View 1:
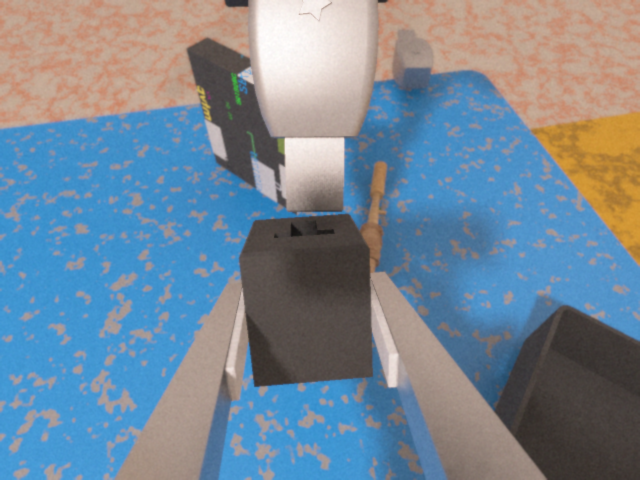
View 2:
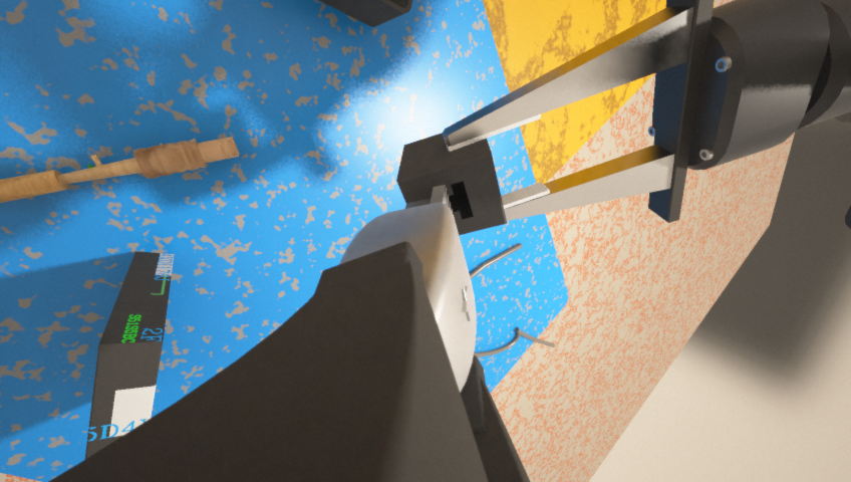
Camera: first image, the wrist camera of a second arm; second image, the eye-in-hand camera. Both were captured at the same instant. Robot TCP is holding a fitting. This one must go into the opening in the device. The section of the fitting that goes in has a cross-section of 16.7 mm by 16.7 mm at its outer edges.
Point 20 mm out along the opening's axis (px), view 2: [449, 233]
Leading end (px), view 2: [429, 206]
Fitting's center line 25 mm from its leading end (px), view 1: [314, 125]
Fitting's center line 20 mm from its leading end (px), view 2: [423, 235]

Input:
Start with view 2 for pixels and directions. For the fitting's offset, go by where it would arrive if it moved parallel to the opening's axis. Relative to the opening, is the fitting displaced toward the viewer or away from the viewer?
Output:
Toward the viewer

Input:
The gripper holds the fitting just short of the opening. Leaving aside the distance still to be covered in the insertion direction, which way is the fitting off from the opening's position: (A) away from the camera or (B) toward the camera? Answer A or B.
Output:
B
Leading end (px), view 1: [315, 208]
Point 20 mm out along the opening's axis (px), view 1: [299, 161]
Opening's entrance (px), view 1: [303, 228]
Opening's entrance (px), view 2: [448, 205]
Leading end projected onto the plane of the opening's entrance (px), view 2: [429, 201]

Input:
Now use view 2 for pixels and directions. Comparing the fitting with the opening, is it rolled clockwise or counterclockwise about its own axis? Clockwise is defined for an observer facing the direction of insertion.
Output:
Clockwise
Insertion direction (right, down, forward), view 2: [0.03, -0.61, 0.79]
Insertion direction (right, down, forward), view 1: [0.06, 0.96, 0.28]

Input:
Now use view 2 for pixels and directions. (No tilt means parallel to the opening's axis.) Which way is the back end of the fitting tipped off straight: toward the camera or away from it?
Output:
The back end is tipped toward the camera.
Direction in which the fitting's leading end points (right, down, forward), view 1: [0.01, 0.98, 0.21]
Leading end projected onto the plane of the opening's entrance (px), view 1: [315, 222]

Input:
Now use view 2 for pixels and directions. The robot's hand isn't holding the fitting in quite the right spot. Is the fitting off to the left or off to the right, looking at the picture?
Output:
It's off to the left.

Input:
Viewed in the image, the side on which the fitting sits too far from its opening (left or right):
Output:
Left

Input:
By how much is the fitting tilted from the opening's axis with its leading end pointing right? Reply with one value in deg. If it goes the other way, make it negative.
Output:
4.7

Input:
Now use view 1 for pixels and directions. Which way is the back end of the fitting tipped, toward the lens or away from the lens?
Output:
Away from the lens

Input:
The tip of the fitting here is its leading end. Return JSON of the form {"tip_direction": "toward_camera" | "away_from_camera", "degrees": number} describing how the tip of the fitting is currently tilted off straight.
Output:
{"tip_direction": "toward_camera", "degrees": 4.0}
